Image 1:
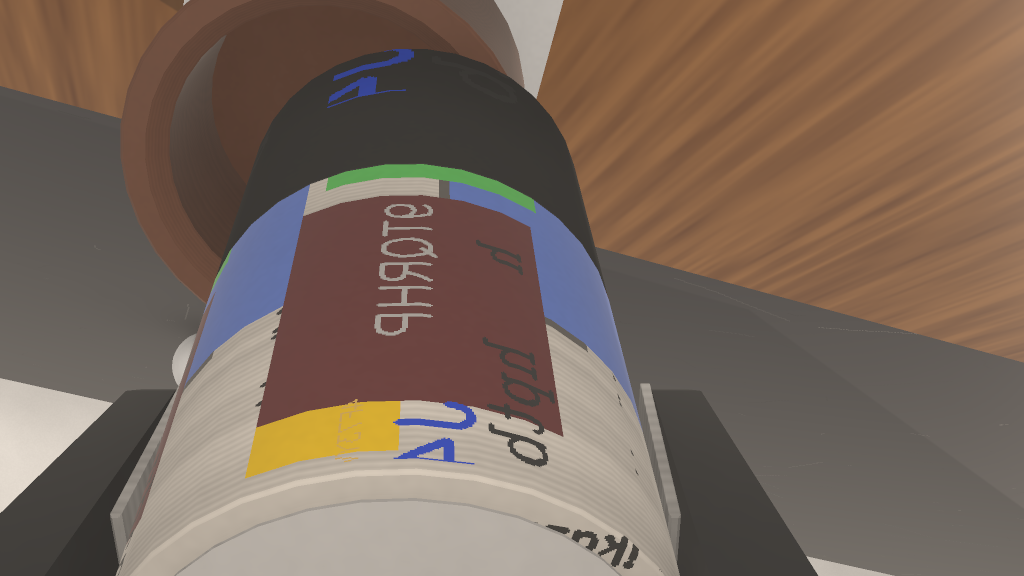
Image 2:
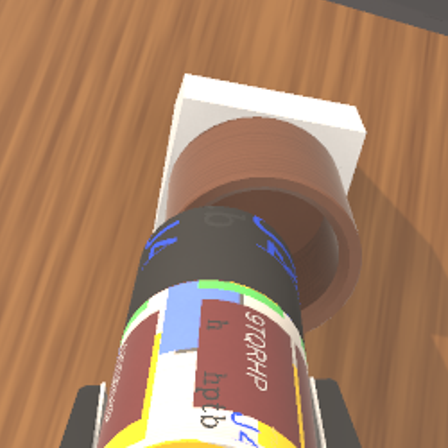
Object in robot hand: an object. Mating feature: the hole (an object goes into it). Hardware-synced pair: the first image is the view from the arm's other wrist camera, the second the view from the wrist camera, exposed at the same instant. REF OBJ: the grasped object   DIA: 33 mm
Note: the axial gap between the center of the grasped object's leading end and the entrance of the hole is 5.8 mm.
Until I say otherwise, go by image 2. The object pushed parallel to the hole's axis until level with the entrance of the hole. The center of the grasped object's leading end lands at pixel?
[216, 258]
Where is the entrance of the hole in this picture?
[261, 262]
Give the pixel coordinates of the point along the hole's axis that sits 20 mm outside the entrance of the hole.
[268, 328]
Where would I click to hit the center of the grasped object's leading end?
[216, 275]
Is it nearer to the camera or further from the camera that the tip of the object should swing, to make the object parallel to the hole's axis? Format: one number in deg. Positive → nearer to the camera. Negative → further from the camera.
5
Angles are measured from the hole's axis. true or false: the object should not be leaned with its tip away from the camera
true
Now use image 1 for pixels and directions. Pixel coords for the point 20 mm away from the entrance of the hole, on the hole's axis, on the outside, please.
[297, 250]
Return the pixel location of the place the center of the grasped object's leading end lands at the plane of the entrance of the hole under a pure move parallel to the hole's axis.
[419, 183]
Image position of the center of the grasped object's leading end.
[416, 204]
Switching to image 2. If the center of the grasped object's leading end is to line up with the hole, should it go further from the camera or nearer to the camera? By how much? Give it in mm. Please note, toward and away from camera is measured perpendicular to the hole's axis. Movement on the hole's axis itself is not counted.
further, 2 mm
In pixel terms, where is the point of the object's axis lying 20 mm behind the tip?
[213, 338]
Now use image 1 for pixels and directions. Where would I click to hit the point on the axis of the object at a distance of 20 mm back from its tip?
[412, 308]
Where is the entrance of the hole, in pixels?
[327, 171]
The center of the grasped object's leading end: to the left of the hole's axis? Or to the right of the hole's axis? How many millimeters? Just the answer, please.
right, 10 mm
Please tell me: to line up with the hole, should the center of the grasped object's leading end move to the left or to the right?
left
